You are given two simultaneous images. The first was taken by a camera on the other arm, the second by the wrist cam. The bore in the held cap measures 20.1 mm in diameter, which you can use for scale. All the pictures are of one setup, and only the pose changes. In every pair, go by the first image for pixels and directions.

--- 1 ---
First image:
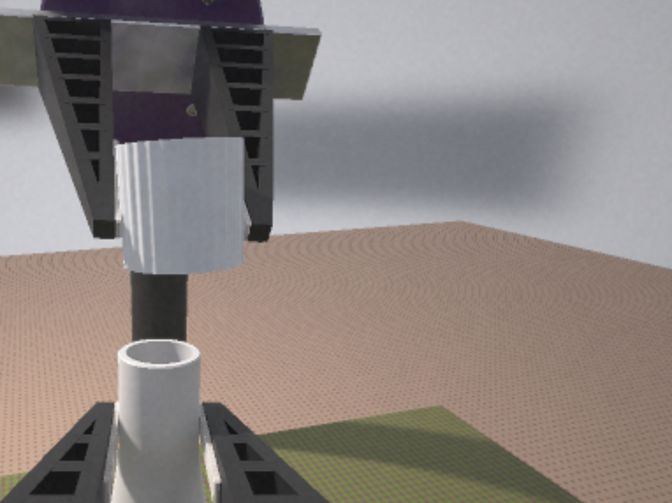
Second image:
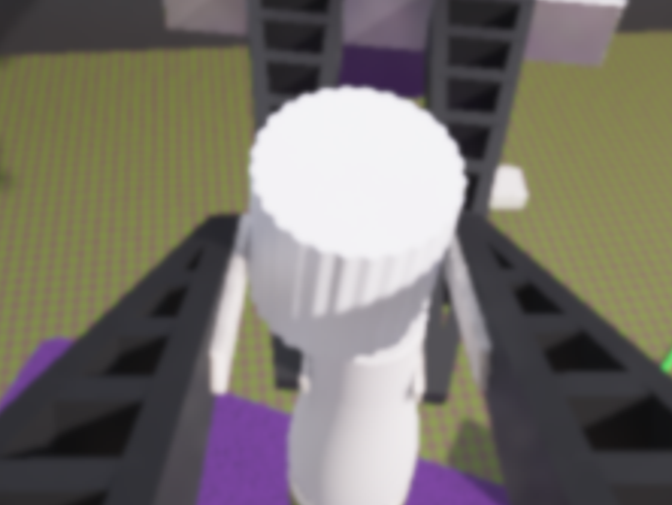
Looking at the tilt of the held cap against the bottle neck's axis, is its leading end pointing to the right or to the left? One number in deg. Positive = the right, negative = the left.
3
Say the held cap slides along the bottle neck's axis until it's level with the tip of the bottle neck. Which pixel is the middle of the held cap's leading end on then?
(181, 343)

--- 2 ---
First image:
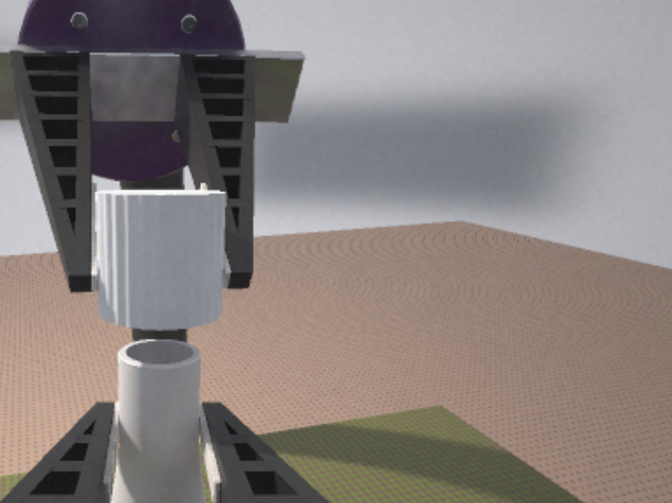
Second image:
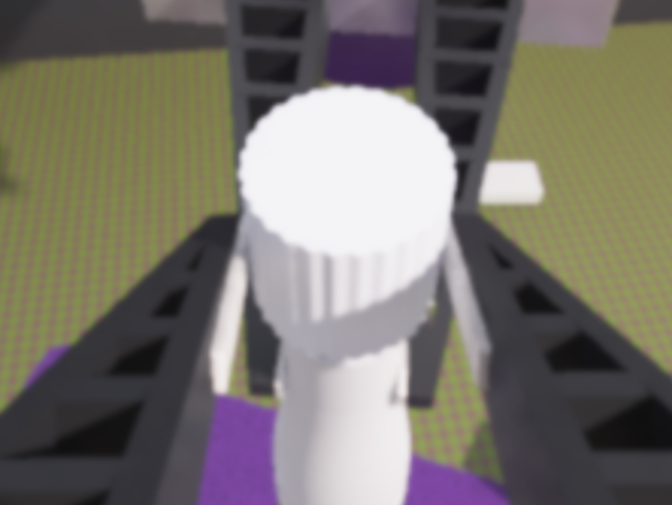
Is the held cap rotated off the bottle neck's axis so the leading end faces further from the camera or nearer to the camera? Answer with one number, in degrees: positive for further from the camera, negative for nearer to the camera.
0
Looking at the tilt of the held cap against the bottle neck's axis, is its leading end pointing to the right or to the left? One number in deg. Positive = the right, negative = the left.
0
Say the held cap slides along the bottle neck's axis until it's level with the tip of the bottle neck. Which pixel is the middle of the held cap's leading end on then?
(159, 351)

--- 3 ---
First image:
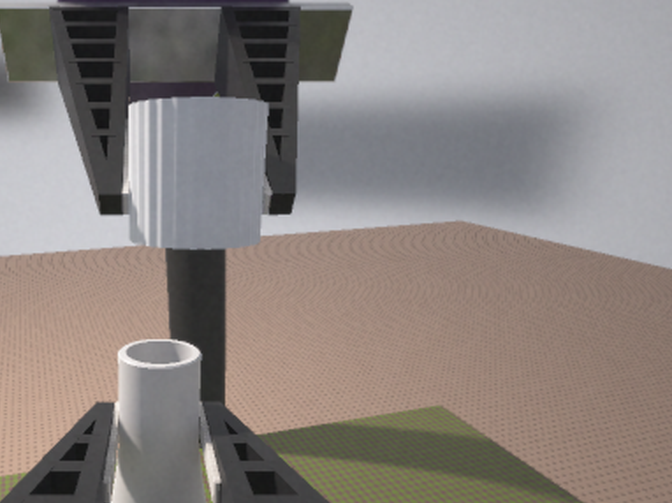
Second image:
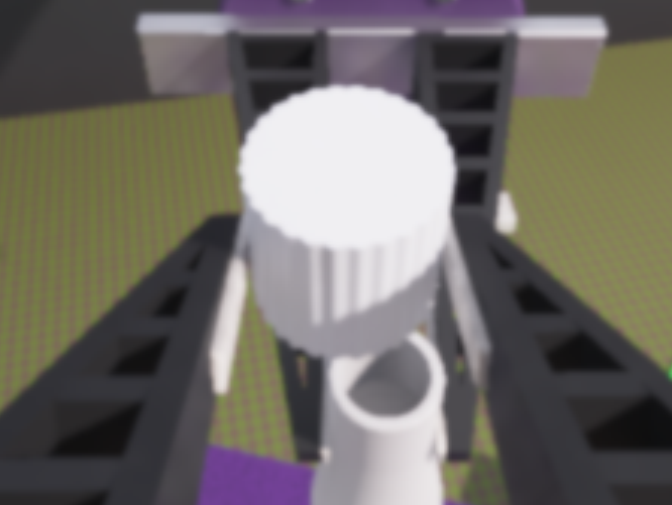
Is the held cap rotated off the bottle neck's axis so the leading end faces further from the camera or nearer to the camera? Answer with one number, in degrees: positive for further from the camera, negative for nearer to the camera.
0
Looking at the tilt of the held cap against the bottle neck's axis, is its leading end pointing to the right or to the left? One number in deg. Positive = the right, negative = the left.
0
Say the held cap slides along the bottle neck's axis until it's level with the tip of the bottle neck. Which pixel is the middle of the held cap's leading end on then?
(191, 354)

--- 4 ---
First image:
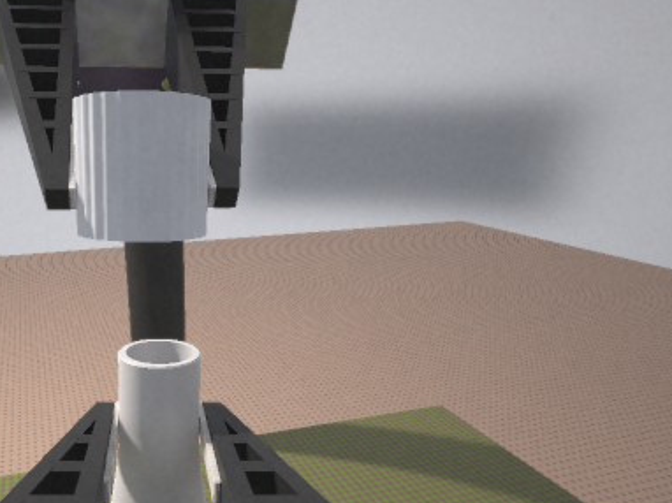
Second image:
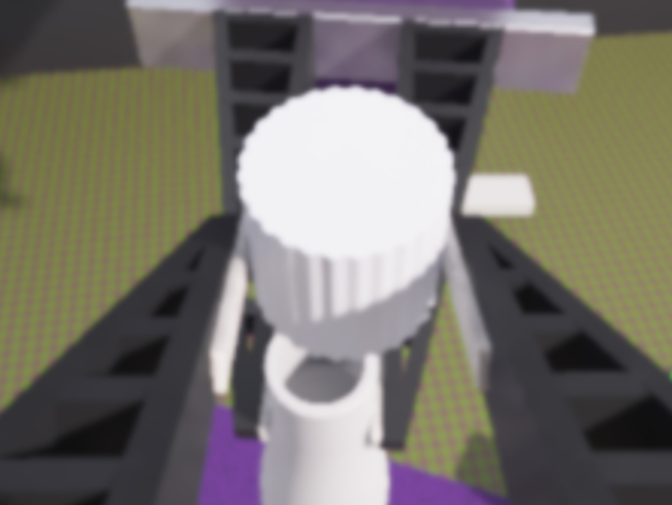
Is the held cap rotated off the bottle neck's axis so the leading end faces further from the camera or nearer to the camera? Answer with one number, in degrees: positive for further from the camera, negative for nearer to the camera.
-1
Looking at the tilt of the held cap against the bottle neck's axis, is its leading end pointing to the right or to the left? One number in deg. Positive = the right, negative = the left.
0
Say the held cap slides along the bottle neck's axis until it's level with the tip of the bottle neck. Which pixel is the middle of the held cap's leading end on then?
(142, 352)

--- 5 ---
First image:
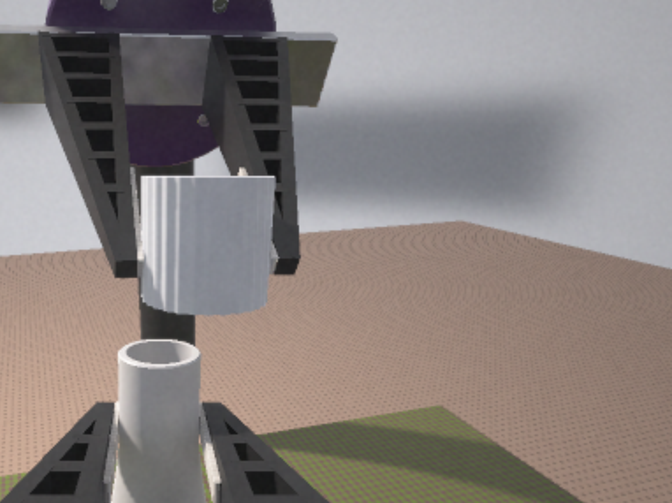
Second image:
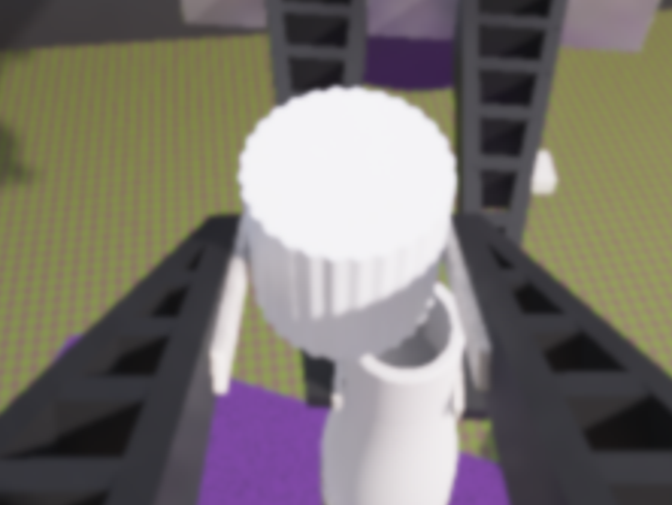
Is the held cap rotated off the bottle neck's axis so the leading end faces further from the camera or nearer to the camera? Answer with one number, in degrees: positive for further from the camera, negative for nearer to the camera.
0
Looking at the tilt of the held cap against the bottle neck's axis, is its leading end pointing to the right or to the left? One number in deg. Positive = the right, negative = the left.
0
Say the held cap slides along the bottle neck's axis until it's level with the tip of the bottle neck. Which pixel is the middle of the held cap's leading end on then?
(202, 352)

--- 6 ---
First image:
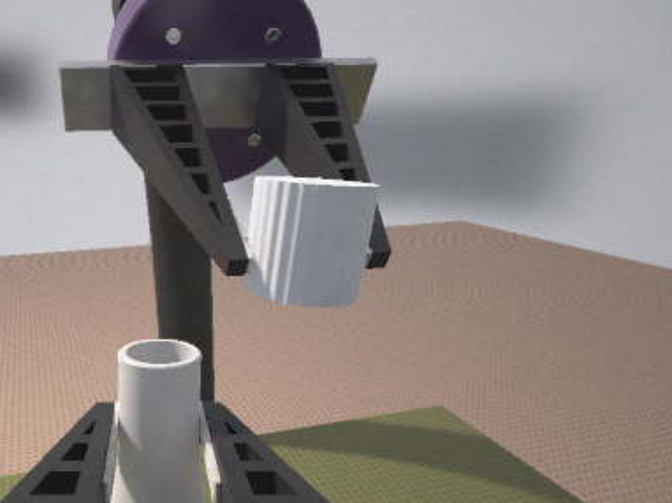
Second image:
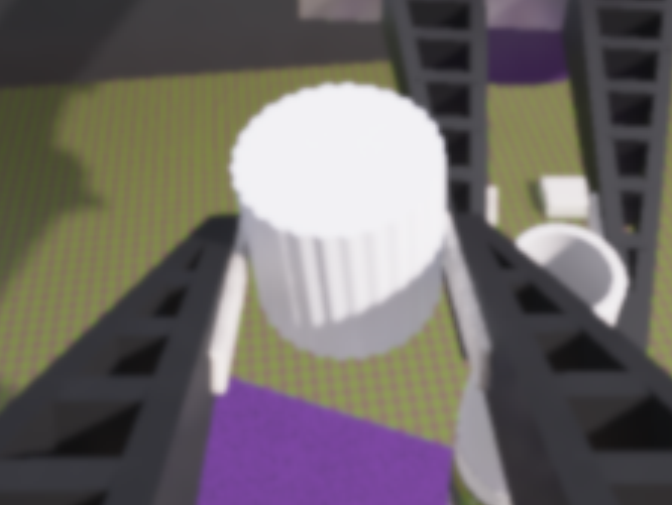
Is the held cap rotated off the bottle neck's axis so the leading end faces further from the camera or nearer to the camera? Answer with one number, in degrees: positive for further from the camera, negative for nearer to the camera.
2
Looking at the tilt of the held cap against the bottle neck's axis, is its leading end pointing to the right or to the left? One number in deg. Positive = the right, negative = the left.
-3
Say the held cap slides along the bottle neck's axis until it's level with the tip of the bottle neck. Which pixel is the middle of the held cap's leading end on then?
(294, 335)
